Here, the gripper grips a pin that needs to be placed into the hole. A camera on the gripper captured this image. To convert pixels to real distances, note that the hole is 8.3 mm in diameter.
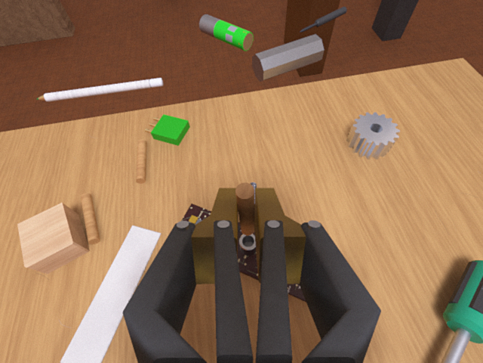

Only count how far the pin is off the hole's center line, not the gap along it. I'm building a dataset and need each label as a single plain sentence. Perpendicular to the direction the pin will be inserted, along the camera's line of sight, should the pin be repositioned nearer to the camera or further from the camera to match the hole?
It should be repositioned further from the camera.
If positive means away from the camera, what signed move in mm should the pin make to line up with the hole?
+4.8 mm
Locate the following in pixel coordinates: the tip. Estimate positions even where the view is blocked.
(247,228)
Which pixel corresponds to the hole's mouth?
(248,241)
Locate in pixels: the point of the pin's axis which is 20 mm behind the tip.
(246,213)
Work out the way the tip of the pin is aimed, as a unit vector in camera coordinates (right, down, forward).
[0.05, 0.52, 0.85]
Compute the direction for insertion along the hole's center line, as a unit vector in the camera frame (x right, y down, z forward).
[0.05, 0.52, 0.85]
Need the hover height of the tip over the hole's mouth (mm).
35.3 mm
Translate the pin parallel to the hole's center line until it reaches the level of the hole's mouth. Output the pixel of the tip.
(249,248)
